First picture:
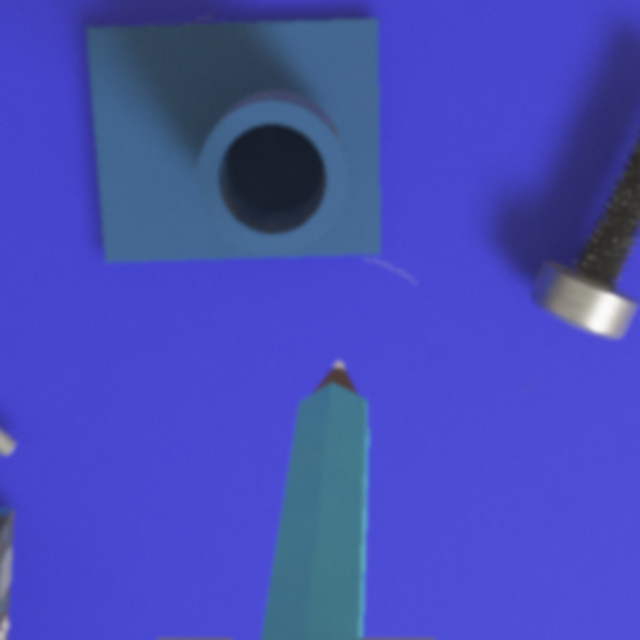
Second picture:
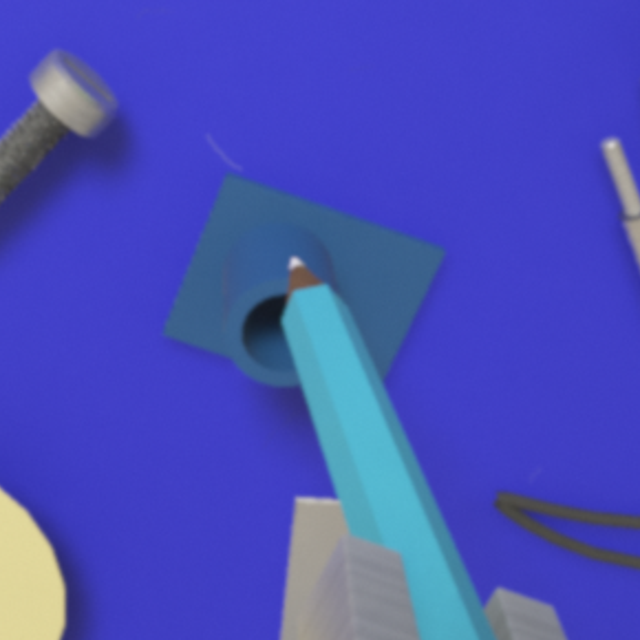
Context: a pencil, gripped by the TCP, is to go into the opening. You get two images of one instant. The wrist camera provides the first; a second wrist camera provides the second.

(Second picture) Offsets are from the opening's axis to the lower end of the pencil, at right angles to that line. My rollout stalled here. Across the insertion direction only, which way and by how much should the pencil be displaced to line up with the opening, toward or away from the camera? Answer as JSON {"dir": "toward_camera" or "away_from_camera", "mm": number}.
{"dir": "away_from_camera", "mm": 26.9}

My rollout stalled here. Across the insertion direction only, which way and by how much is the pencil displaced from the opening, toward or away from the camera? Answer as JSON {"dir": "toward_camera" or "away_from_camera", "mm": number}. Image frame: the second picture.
{"dir": "toward_camera", "mm": 26.9}

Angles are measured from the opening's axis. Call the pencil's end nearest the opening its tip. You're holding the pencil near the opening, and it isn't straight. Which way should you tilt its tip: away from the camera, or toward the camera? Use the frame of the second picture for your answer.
toward

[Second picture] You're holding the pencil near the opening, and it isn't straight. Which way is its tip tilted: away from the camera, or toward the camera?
away

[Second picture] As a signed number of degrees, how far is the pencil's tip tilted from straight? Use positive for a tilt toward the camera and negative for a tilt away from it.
-2°

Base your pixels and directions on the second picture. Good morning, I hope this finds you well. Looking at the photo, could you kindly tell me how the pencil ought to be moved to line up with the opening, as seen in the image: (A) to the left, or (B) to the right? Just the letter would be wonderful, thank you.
A

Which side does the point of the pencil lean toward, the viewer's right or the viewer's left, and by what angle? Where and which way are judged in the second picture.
The viewer's left, 5°

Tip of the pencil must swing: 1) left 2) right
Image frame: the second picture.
2

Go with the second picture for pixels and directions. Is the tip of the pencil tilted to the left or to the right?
The tip is tilted to the left.
